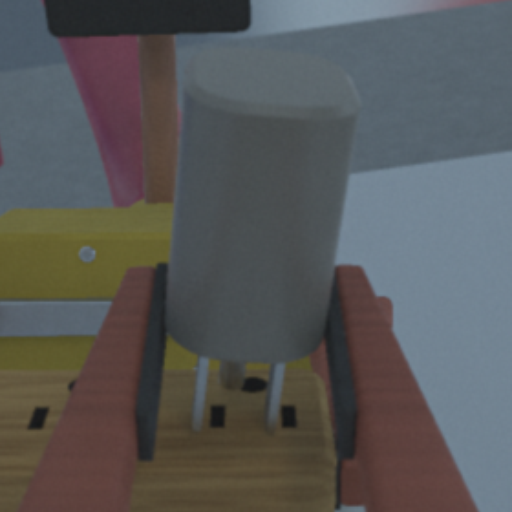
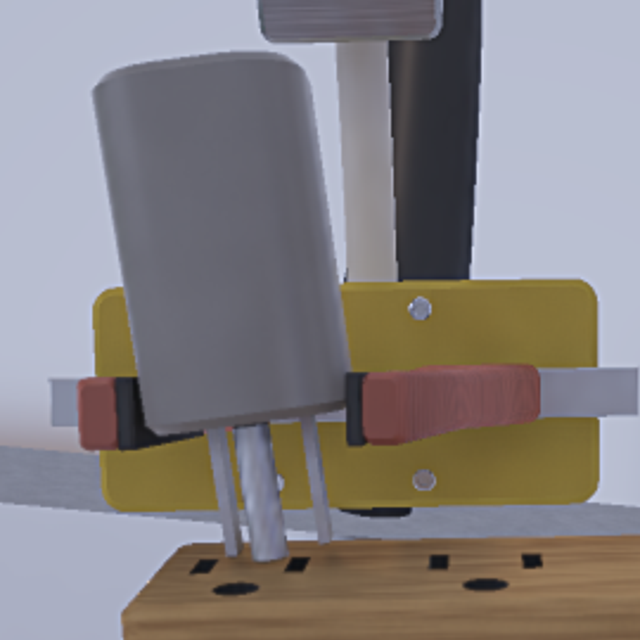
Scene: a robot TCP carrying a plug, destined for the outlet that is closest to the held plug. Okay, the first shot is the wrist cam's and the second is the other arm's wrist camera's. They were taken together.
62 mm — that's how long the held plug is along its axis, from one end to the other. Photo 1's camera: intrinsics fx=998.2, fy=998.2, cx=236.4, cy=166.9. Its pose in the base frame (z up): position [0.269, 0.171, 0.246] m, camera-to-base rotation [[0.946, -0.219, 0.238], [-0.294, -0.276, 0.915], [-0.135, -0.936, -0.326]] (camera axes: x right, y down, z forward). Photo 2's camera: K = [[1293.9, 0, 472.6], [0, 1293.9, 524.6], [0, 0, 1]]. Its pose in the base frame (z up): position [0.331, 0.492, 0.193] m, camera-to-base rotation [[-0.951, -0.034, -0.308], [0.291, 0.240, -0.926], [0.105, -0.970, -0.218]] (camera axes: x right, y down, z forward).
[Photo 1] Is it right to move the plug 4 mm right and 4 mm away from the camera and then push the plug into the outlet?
Not yet. Tilt the plug's tail end 6.4° left and 6.5° away from the camera, pivoting on its tip. Turn it 2.7° clockwise, as seen from its tail end. Then make that move, and push it straight in.
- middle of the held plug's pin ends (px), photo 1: [231, 404]
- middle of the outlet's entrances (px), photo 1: [252, 401]
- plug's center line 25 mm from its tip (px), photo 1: [246, 284]
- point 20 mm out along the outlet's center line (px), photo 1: [252, 301]
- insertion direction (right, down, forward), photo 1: [0.01, 0.95, 0.31]
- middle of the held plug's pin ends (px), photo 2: [276, 554]
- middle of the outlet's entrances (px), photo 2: [244, 576]
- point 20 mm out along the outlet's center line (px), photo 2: [234, 427]
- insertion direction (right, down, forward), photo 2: [0.02, 0.97, 0.24]
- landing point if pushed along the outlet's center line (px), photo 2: [277, 567]
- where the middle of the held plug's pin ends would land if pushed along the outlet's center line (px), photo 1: [231, 413]
